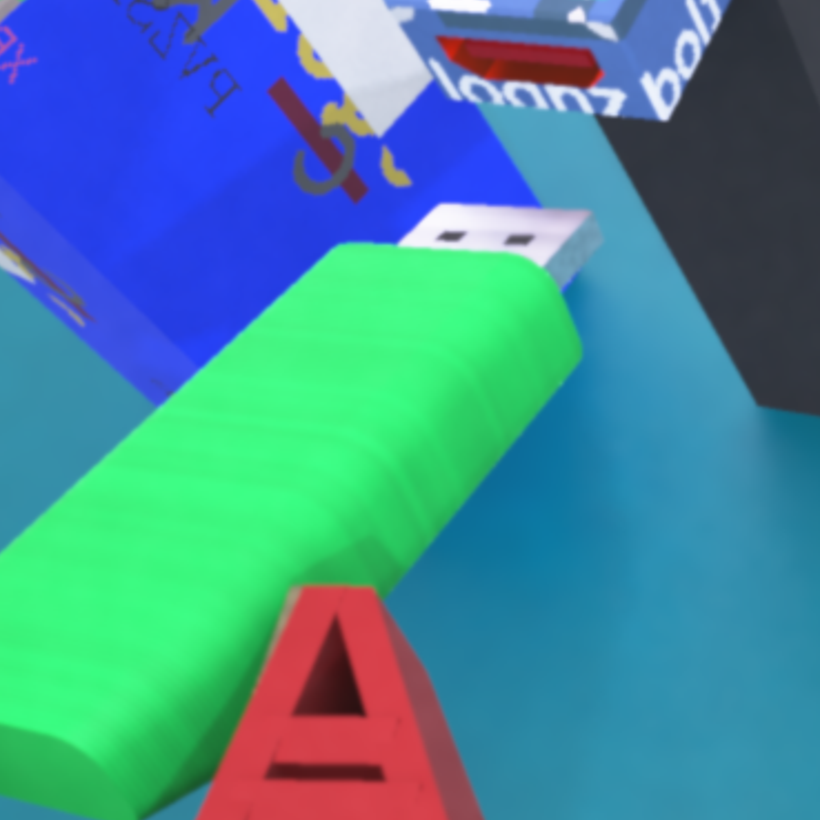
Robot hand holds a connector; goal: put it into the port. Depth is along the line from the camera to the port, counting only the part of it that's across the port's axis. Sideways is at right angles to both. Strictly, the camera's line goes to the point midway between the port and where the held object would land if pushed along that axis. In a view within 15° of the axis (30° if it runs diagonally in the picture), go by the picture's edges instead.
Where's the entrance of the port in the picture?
[523, 63]
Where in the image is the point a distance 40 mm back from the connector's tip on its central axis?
[146, 629]
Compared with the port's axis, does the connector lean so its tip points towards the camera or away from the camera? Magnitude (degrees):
away, 12.5°
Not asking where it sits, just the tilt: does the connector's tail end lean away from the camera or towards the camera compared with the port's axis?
towards
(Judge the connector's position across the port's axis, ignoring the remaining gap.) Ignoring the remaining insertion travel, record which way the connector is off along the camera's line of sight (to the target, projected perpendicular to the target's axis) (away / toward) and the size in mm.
Away, 1 mm
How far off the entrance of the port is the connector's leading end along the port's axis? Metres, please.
0.012 m
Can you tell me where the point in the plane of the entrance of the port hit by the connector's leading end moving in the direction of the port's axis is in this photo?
[593, 111]
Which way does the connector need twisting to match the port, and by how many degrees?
Clockwise, 5.2°
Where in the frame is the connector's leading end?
[526, 230]
